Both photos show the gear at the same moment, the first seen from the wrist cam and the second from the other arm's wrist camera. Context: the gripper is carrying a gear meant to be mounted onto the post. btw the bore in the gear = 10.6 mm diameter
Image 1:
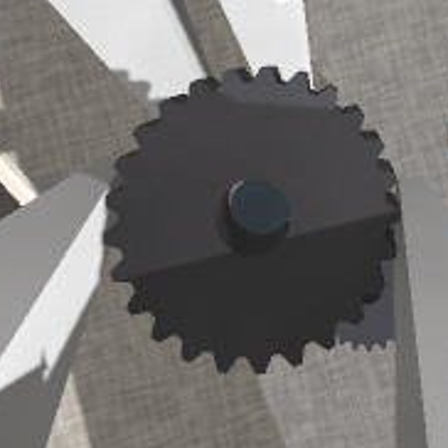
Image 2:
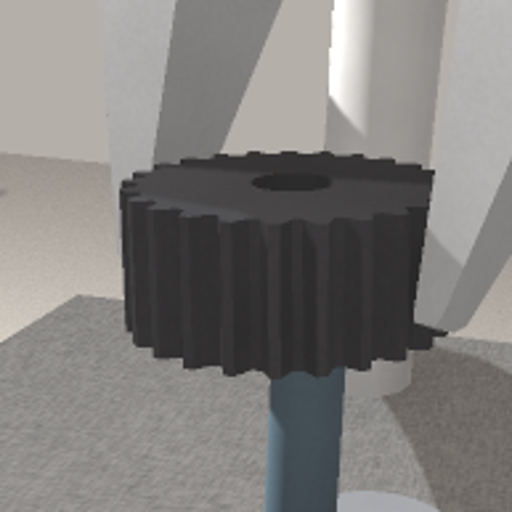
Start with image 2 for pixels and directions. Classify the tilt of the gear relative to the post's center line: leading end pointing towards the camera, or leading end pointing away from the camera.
towards
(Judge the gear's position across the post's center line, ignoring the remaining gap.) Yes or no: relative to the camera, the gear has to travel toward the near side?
No
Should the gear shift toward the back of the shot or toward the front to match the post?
Toward the back
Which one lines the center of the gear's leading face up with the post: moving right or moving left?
right
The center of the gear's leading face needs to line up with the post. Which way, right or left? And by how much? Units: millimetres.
2.3 mm right
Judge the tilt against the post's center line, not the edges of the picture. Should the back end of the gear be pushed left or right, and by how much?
Right, 3°
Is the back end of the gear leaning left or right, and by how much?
Left, 3°
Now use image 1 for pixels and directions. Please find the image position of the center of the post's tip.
(257, 210)
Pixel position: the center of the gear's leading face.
(262, 199)
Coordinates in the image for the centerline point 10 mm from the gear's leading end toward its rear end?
(257, 208)
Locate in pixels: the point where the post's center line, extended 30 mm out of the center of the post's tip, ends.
(227, 244)
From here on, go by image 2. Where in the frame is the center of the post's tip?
(309, 342)
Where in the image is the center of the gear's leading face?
(293, 315)
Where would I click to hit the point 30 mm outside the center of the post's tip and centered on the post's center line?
(321, 121)
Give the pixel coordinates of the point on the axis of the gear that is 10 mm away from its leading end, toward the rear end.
(293, 242)
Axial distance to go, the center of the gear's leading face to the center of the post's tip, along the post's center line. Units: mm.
4.2 mm
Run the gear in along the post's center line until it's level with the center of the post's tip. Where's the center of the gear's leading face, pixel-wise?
(292, 345)
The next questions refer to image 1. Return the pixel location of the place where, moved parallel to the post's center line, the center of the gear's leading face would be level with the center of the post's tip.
(265, 195)
